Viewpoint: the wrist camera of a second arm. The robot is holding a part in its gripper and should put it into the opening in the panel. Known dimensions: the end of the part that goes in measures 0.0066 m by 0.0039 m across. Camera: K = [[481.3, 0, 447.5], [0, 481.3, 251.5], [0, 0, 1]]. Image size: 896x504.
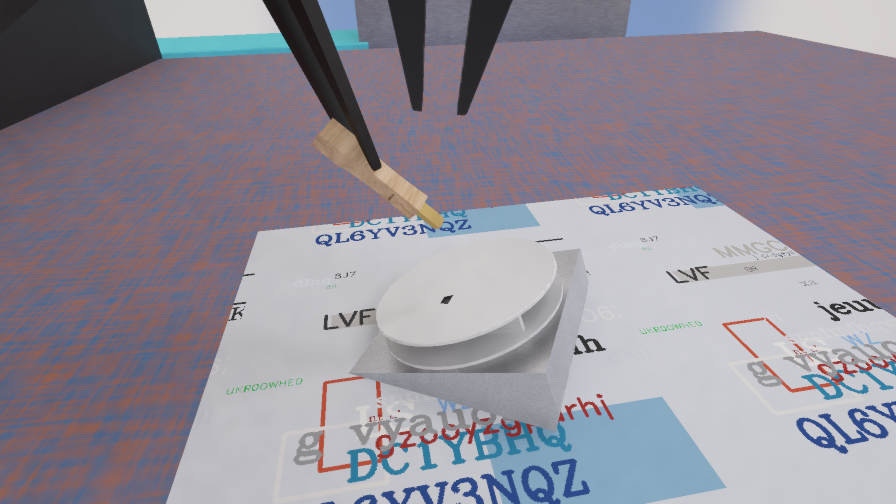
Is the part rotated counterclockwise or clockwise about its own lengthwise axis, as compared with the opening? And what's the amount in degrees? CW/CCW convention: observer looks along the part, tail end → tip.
Can't tell exactly from this view: somewhere between 14 degrees clockwise and 19 degrees counterclockwise. A closer look or another angle would help.

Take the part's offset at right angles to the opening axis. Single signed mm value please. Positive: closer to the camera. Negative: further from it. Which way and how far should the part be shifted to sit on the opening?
5

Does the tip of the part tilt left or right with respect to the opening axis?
right

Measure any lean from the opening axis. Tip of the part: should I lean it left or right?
Left.
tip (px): (440, 225)
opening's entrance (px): (446, 299)
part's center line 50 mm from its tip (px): (352, 155)
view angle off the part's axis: 77 degrees
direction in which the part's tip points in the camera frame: [0.76, 0.59, 0.27]

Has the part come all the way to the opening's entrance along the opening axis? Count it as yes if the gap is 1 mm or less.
no
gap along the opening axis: 35 mm
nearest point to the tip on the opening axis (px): (421, 237)
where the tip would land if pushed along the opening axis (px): (464, 287)
